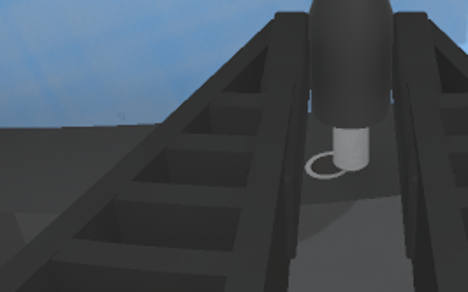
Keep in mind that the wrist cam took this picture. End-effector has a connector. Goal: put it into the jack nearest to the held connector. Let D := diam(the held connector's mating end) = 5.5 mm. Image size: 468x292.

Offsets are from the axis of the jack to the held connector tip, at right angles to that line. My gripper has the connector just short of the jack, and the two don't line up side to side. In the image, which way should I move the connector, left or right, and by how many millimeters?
Left, 3.5 mm
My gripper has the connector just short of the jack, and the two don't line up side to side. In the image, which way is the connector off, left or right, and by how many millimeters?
Right, 3.5 mm
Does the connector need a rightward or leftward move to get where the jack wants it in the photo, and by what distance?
Leftward, 3.5 mm
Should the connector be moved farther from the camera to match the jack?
Yes
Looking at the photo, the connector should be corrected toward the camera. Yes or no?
No
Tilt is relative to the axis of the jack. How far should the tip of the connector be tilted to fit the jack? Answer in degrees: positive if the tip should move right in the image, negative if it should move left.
+7°
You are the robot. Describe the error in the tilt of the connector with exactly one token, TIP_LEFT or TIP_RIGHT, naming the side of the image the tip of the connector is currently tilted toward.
TIP_LEFT
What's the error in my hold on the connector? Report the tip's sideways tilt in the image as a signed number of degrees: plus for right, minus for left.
-7°
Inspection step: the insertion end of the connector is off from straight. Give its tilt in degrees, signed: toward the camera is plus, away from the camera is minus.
-2°
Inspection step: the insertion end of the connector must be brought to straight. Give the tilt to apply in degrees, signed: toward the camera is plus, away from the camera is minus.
2°
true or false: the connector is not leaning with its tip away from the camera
false
